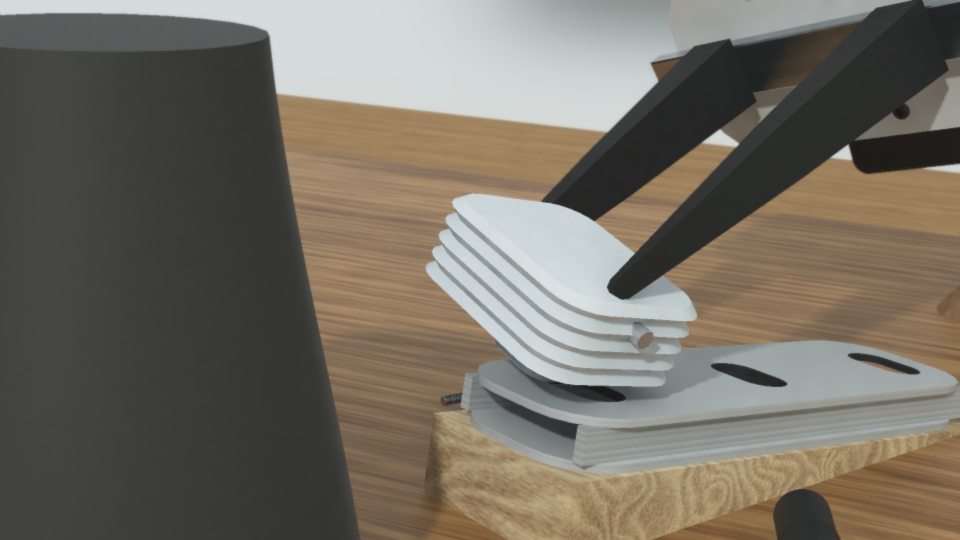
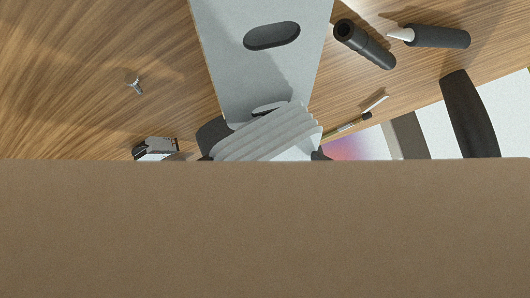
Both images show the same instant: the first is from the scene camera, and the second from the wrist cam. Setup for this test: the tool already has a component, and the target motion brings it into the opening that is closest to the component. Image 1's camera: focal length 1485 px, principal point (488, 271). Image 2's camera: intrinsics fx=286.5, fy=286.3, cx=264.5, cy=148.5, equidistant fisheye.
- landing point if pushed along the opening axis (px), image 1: (525, 373)
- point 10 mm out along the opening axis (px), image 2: (276, 125)
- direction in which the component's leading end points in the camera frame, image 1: [-0.37, 0.87, 0.33]
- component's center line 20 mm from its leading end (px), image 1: (559, 288)
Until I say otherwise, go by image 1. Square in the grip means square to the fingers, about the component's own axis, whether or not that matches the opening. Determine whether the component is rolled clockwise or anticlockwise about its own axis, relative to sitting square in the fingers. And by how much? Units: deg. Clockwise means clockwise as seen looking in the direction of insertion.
3° anticlockwise
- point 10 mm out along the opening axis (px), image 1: (591, 347)
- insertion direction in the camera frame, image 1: [-0.14, 0.97, 0.18]
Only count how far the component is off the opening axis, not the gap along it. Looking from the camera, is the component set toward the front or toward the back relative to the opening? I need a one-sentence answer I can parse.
It is set toward the back.
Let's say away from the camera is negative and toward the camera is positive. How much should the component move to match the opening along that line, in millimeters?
+5.0 mm
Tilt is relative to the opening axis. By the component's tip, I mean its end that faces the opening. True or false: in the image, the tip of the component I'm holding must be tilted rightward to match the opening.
True
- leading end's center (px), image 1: (527, 360)
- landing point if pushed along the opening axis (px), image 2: (247, 121)
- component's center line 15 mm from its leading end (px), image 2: (263, 146)
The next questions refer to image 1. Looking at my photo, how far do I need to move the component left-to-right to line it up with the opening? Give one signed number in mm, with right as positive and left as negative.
+14.6 mm
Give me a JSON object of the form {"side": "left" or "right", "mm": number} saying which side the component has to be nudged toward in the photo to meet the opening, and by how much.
{"side": "right", "mm": 14.6}
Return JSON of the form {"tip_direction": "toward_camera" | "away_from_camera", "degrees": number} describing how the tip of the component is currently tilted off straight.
{"tip_direction": "away_from_camera", "degrees": 9}
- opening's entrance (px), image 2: (271, 109)
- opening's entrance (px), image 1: (584, 388)
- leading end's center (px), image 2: (249, 126)
